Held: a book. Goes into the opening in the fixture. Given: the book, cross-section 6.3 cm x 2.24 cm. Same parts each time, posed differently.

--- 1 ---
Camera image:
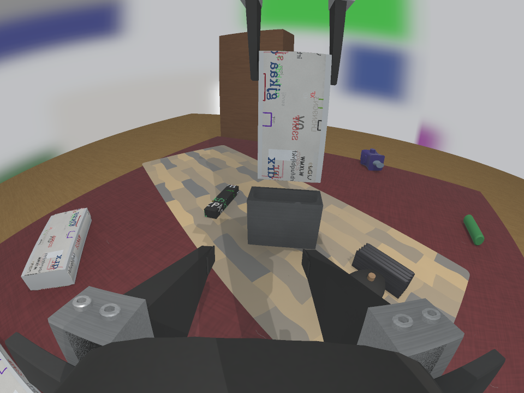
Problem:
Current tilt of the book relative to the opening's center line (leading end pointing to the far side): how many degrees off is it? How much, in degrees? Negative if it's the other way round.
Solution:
0.0
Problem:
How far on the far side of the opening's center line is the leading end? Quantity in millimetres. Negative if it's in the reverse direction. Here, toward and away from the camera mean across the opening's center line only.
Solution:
19.7
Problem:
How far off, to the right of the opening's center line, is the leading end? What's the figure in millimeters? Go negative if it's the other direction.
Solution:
1.8
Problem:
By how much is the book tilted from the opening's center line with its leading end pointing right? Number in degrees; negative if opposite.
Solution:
0.0
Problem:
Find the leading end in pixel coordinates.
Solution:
[288, 176]
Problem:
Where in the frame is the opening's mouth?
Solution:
[285, 195]
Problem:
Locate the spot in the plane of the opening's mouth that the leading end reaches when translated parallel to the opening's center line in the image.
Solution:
[287, 186]

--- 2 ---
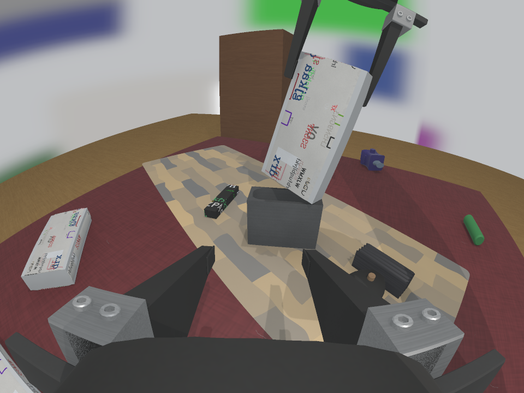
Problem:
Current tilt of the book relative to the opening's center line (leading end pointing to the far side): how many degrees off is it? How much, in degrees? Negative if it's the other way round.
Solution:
0.0
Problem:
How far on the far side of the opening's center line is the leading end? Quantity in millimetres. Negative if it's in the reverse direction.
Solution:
6.6
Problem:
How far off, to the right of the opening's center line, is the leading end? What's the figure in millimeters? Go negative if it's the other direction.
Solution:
4.1
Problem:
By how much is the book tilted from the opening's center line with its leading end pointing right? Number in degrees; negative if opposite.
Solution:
-15.8
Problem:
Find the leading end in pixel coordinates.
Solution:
[290, 184]
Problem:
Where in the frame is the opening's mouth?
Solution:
[285, 195]
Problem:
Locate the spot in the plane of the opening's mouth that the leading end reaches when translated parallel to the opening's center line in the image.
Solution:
[289, 192]
